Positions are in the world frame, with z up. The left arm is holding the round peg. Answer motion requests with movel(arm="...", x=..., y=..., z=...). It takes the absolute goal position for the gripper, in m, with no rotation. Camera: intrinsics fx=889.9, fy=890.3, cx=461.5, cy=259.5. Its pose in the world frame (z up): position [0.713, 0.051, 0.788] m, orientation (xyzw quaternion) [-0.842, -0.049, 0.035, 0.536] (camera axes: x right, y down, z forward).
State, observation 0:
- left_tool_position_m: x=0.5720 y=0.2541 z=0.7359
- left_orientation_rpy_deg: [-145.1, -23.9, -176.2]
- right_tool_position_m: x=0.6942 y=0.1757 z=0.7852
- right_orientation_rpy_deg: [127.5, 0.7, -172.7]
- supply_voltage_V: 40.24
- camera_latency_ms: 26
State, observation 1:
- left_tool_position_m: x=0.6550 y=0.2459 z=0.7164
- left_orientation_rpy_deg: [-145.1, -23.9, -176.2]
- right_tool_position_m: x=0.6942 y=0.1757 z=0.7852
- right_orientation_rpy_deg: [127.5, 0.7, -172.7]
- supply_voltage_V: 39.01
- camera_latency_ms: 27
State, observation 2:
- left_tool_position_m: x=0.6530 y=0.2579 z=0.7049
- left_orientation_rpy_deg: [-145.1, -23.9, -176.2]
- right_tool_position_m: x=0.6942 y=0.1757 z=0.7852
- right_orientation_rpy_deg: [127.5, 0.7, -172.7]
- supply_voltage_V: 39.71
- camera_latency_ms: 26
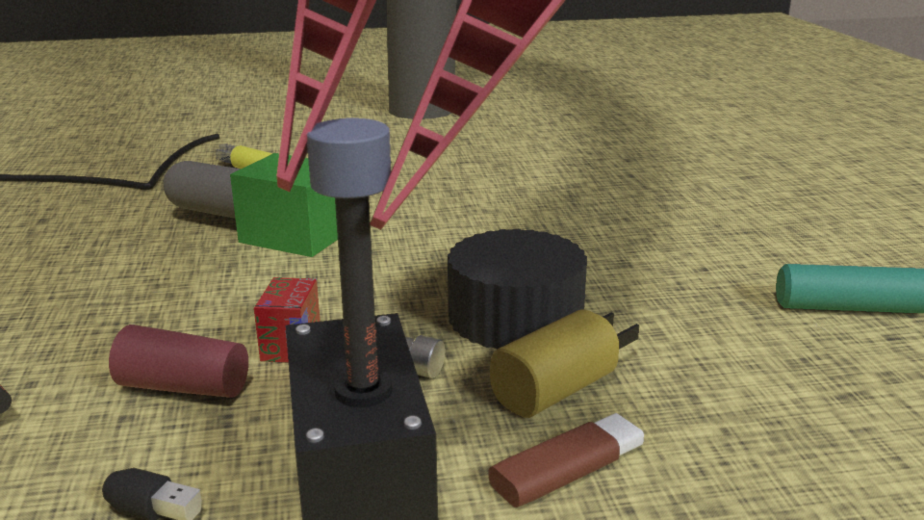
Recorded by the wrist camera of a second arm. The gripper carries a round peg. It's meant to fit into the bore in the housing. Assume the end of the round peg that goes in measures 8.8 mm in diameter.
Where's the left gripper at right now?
x=0.6530 y=0.2579 z=0.7049

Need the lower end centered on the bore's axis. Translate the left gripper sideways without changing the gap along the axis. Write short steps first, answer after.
Now at x=0.6530 y=0.2579 z=0.7049
Move by x=0.0000 y=0.0001 z=0.0000
x: 0.6530 + 0.0000 = 0.6530
y: 0.2579 + 0.0001 = 0.2580
z: 0.7049 + 0.0000 = 0.7049
Answer: movel(arm="left", x=0.6530, y=0.2580, z=0.7049)
